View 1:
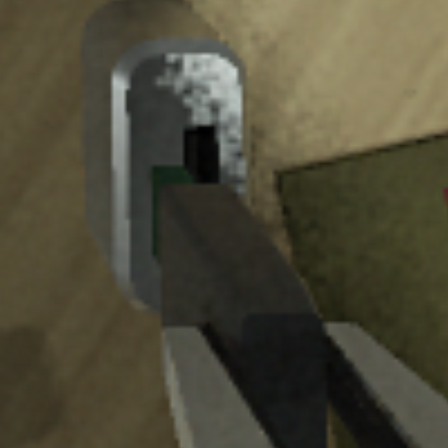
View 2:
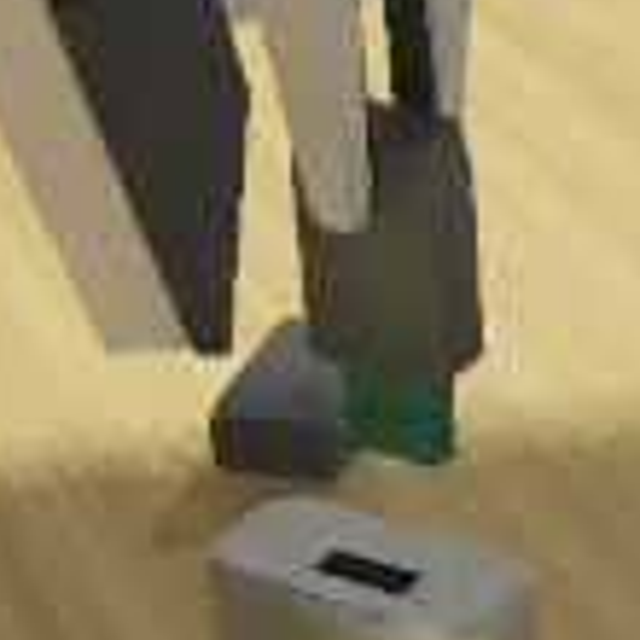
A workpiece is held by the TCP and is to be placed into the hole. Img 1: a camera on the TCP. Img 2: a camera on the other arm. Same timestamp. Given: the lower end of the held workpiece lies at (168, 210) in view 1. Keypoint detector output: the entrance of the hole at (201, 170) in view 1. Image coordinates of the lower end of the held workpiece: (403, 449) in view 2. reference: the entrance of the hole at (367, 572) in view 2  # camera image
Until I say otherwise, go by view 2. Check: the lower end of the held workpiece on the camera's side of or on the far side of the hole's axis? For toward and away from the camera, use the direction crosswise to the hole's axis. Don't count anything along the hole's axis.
Far side
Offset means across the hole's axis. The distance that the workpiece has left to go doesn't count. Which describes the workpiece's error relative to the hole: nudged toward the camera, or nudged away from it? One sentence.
It's nudged away from the camera.
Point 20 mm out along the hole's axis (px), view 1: (254, 242)
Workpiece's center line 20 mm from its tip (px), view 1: (219, 290)
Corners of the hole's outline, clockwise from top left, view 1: (183, 126), (218, 126), (219, 214), (185, 215)
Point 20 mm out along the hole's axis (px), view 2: (351, 419)
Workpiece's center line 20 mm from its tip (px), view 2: (391, 291)
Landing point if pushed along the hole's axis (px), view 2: (411, 538)
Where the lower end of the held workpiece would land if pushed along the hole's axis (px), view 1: (142, 169)
